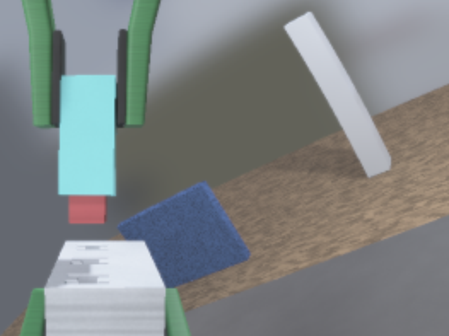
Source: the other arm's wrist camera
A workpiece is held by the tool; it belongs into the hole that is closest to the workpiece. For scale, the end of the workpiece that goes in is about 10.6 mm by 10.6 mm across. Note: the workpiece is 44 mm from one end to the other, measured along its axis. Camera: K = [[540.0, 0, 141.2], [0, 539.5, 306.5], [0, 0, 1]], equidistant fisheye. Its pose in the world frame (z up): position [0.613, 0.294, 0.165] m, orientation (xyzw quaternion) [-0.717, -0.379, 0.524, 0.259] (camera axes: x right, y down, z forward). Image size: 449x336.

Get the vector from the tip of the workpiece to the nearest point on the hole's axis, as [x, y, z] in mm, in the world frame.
[1.9, 0.4, -0.3]

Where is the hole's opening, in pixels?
(90, 260)

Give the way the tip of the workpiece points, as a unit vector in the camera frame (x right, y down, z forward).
[-0.01, 0.98, 0.19]

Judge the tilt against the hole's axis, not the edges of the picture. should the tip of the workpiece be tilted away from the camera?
yes

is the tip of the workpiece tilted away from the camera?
no

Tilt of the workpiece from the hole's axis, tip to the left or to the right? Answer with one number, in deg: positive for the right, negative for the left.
-0.5

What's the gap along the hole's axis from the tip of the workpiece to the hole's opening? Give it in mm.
11.4 mm

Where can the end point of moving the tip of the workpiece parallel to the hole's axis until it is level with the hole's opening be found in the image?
(88, 259)

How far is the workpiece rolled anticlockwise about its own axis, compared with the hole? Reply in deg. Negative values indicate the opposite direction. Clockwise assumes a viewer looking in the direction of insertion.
-3.5

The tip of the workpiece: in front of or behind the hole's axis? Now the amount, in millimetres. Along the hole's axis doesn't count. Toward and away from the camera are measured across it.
Hard to tell from this view: probably between 9.0 mm in front and 4.0 mm behind. I'd look again from closer, or from another side.

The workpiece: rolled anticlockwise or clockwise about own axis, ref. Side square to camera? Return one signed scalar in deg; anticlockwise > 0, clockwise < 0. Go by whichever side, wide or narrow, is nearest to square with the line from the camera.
-5.2

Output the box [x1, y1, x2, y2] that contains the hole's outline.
[71, 257, 108, 263]

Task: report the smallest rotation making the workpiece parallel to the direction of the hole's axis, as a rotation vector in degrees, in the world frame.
[1, 4, -3]

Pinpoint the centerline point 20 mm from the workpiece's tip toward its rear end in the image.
(88, 158)
